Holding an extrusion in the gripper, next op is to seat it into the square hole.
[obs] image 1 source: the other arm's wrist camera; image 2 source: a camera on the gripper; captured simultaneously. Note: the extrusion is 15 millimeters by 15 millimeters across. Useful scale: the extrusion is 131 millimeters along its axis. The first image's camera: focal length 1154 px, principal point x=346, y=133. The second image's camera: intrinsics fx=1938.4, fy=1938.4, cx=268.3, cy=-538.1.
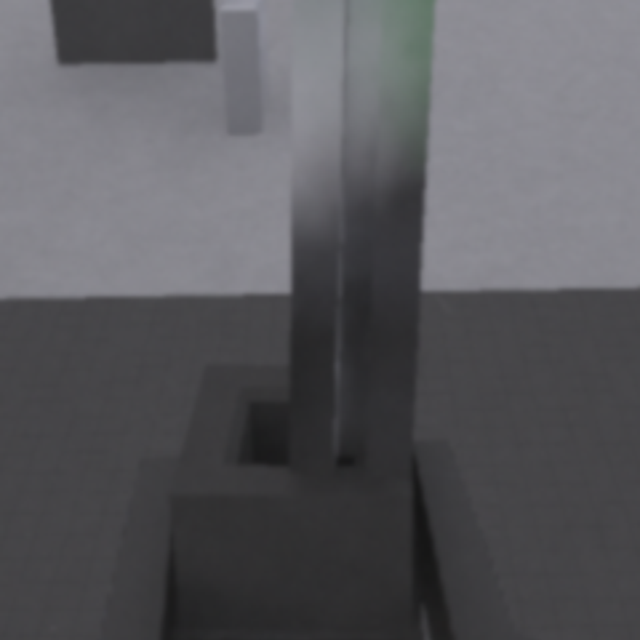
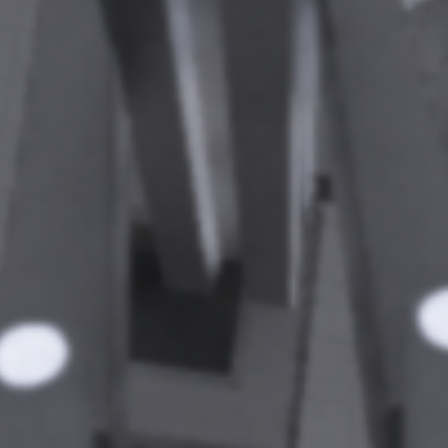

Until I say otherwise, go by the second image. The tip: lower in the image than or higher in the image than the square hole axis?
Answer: higher
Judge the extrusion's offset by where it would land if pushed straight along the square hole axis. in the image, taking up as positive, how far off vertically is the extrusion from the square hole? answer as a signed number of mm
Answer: +6.6 mm
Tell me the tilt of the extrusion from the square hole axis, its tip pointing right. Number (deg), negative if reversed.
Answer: 1
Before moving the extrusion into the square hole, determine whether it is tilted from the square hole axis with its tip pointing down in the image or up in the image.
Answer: down
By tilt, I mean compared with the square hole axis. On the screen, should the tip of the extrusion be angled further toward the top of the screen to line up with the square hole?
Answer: Yes
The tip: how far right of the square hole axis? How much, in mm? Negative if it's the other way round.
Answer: 7.5
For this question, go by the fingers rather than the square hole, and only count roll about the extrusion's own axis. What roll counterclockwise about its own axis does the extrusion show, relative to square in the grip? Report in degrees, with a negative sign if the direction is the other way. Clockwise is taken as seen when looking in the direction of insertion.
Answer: -14
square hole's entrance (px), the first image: x=299, y=424
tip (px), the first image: x=354, y=441
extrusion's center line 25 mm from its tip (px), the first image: x=359, y=264
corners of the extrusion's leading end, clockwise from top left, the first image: x=302, y=405, x=413, y=412, x=411, y=481, x=288, y=473
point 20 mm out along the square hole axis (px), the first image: x=294, y=291
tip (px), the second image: x=239, y=232
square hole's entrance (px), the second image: x=175, y=294
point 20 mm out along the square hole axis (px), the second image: x=168, y=262
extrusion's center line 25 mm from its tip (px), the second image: x=235, y=175
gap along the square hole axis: 2.0 mm
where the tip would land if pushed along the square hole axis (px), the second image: x=240, y=235
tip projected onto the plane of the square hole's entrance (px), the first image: x=354, y=454
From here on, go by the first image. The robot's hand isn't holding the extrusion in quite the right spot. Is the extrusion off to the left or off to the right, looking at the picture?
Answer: It's off to the right.
